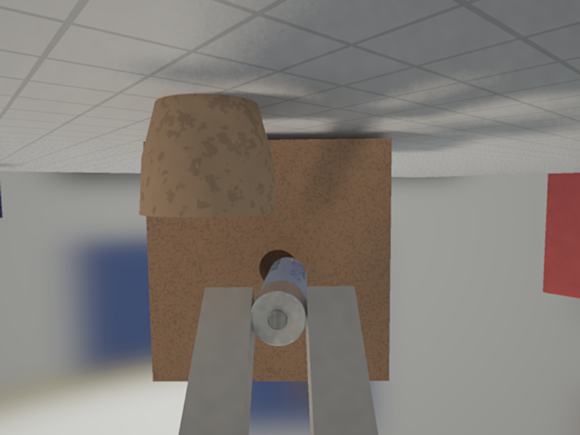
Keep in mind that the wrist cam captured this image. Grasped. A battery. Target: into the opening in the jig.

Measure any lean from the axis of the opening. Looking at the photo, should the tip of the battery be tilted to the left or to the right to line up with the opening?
To the left.
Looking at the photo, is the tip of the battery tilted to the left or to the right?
To the right.
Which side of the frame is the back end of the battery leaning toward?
Left
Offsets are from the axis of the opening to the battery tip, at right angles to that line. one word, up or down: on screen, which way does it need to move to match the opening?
up
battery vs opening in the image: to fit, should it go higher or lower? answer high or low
high
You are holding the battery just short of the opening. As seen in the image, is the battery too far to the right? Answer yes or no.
Yes
